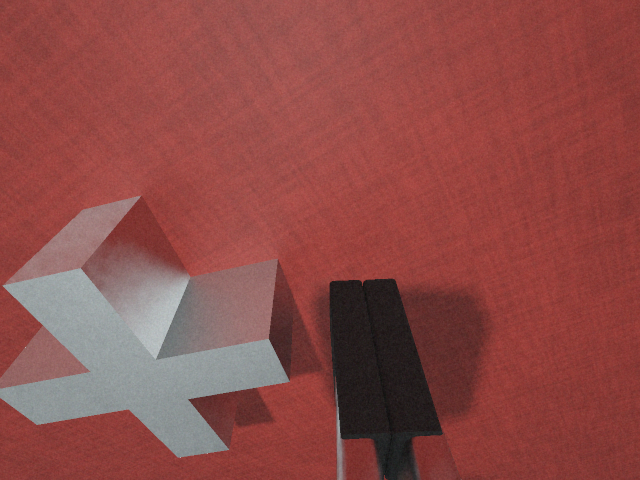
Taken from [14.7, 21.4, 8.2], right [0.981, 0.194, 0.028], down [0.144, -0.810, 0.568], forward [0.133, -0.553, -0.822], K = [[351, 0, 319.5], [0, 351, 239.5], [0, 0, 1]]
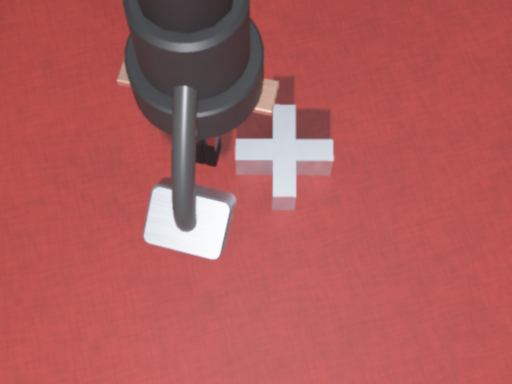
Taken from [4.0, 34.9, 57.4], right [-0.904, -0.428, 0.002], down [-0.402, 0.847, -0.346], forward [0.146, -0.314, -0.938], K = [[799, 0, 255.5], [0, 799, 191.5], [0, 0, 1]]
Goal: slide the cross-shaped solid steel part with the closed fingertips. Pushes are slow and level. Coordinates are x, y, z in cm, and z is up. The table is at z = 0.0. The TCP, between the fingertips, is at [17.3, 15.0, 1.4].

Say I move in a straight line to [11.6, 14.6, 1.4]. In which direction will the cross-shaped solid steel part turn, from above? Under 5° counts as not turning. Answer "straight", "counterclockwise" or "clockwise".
counterclockwise

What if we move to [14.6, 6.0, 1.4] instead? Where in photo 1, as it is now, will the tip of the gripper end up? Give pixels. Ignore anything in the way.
[238, 453]

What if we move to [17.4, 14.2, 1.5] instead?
[356, 326]

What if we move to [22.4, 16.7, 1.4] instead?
[562, 281]
